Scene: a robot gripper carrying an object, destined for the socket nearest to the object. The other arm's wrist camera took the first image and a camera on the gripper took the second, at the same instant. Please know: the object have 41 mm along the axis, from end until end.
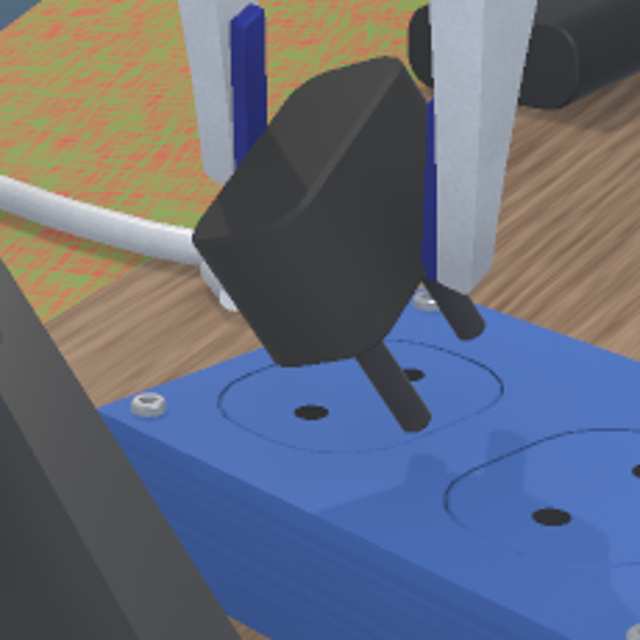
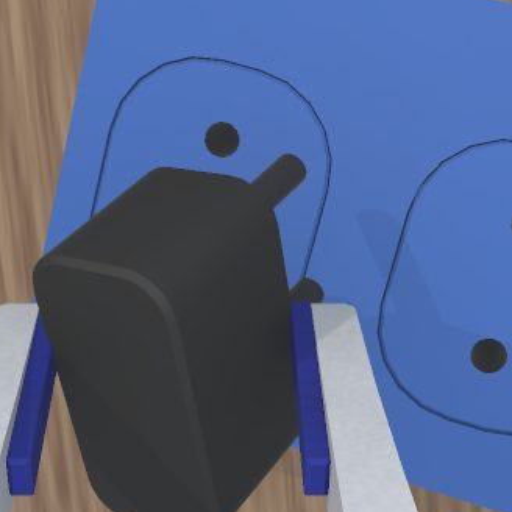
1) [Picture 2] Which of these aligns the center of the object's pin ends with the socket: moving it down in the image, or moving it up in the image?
Up

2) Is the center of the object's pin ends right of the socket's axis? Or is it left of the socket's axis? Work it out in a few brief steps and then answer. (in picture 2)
Tip at [303, 230], socket at [206, 204]
Gap along the axis ≈ 6.6 mm
Pushed straight in, it lands at [310, 222]
Its miss has a component of 104.4 px right
Scale that way ≈ 7.02 px/mm
Offset = 104.4 / 7.02 = 14.9 mm
Answer: Right

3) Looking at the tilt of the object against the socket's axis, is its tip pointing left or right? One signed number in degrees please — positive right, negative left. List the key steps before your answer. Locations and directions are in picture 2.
Tip at [303, 230]
30 mm back along its center line: [179, 353]
If it were straight, that would be at [262, 273]
The difference has a component of 91.0 px left
At about 8.55 px/mm, that's 91.0 / 8.55 = 10.6 mm
Its tail end leans asin(10.6 / 30) = 21° that way, so its tip points right
Answer: 21

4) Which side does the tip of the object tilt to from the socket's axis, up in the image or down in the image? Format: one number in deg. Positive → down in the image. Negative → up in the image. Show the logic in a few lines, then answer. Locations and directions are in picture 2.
Tip at [303, 230]
30 mm back along its center line: [179, 353]
If it were straight, that would be at [262, 273]
The difference has a component of 93.2 px down in the image
At about 8.5 px/mm, that's 93.2 / 8.5 = 11.0 mm
Its tail end leans asin(11.0 / 30) = 22° that way, so its tip points up in the image
Answer: -22

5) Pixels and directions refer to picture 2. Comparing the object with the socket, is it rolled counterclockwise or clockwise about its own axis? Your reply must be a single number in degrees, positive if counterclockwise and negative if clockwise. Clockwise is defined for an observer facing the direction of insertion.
15
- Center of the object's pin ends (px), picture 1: [446, 378]
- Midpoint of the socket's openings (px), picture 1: [360, 393]
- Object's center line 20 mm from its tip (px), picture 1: [374, 267]
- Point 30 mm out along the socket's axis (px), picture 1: [361, 195]
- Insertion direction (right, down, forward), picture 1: [0.07, 0.92, 0.39]
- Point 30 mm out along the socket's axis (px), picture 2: [149, 240]
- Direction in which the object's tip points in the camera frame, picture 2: [0.54, -0.52, 0.66]
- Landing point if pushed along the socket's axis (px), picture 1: [445, 422]

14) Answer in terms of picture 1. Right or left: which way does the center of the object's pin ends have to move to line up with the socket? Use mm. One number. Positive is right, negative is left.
-11.9
